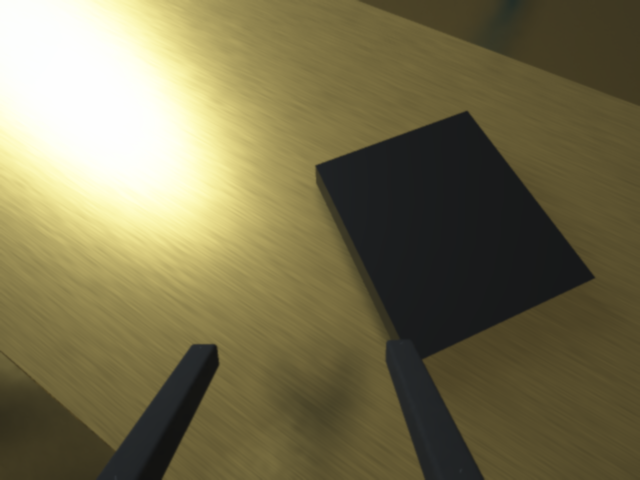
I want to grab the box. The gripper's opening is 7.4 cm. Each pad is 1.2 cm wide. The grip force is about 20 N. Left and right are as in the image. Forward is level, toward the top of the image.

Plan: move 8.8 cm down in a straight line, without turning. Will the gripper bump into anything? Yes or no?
No
